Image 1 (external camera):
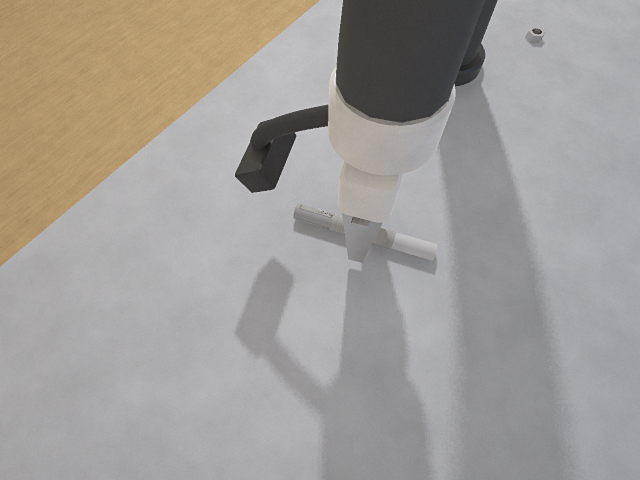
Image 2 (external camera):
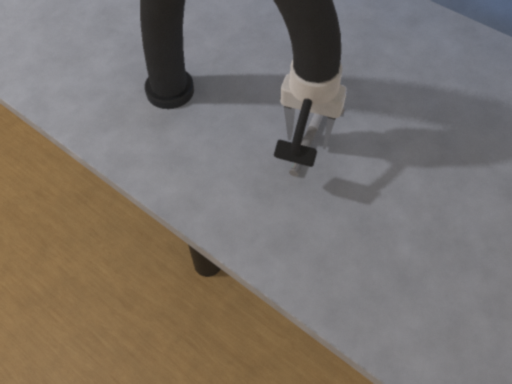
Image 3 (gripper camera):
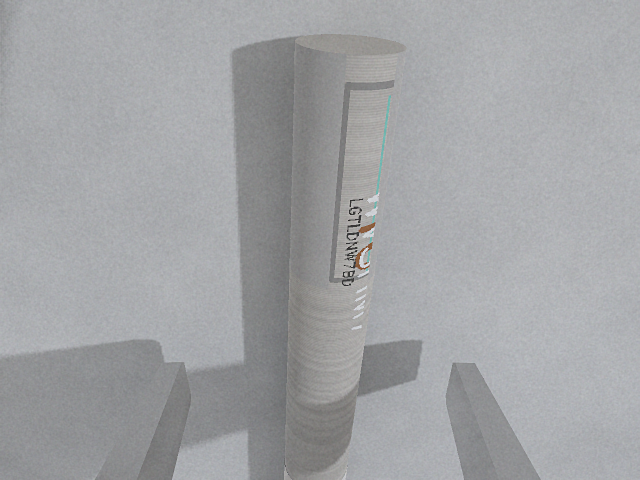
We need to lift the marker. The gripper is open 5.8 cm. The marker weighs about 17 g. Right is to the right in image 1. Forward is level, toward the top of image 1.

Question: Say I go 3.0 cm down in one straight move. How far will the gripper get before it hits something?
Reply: About 0.9 cm
